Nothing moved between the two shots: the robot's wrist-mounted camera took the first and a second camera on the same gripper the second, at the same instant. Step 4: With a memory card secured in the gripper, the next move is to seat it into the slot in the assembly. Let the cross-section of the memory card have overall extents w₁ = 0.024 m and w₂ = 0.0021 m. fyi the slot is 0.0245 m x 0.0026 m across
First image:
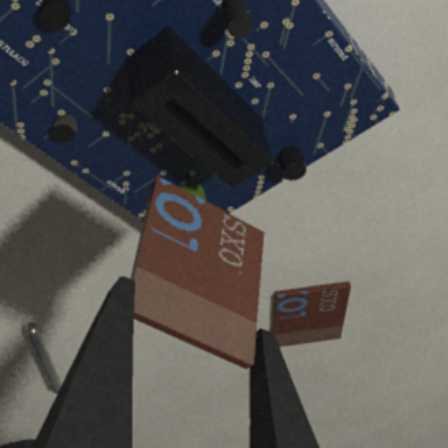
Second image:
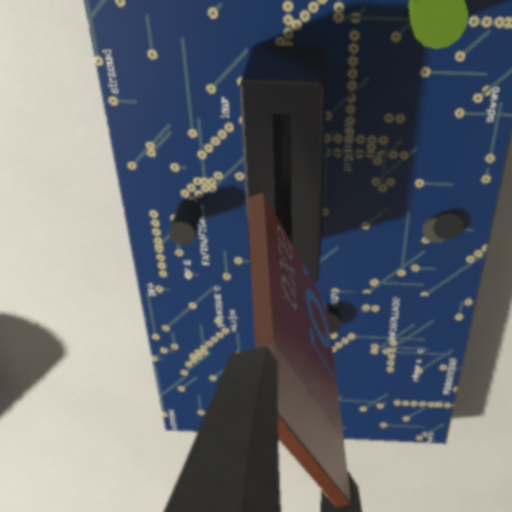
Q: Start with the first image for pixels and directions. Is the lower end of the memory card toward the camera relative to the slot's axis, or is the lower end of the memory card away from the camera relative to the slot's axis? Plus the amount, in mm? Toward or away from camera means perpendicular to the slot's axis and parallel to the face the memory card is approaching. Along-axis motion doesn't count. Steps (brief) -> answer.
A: The first image: leading end at [209, 207], slot at [206, 135]
The second image: leading end at [291, 256], slot at [283, 192]
Let g be the gap along the axis, d the offset away from the first image's camera, and s the offset to the right in the first image
s ≈ -2.1 mm
In the first image it looks 13.2 mm out along the axis: 0.69 g + 0.72 d + 0.01 s = 13.2
In the second image it looks 8.0 mm out along the axis: 0.49 g - 0.82 d - 0.3 s = 8.0
Solving: g = 17.6 mm, d = 1.5 mm
=> 1.5 mm away
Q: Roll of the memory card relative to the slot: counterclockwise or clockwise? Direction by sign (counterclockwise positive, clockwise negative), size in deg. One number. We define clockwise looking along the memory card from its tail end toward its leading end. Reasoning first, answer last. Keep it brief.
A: Across its leading end, its midline runs from [154, 178] to [261, 234]
Matched to the slot, that would run from [169, 166] to [245, 244]
So it's rolled about 21° counterclockwise
=> 21
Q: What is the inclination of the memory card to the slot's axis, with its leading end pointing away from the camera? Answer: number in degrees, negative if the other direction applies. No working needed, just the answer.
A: 7
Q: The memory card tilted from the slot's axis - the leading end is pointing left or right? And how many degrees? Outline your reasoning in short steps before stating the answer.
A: Leading end at [209, 207]
30 mm back along its center line: [190, 330]
If it were straight, that would be at [234, 339]
The difference has a component of 40.7 px left
At about 5.98 px/mm, that's 40.7 / 5.98 = 6.8 mm
Its tail end leans asin(6.8 / 30) = 13° that way, so its leading end points right
=> 13 deg right
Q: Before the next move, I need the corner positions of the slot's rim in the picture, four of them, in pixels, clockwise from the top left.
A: [162, 105], [173, 97], [246, 163], [236, 169]
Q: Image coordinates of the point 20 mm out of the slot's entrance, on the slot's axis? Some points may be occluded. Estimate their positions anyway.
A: [221, 209]
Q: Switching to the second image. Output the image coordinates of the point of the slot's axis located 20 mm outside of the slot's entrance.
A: [270, 268]
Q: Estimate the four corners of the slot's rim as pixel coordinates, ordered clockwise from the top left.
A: [272, 113], [291, 114], [292, 260], [276, 260]
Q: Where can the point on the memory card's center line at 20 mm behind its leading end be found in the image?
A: [302, 378]
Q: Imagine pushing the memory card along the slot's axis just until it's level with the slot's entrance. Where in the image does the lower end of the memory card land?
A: [299, 191]
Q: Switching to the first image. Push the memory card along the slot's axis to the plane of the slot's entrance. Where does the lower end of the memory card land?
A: [197, 143]
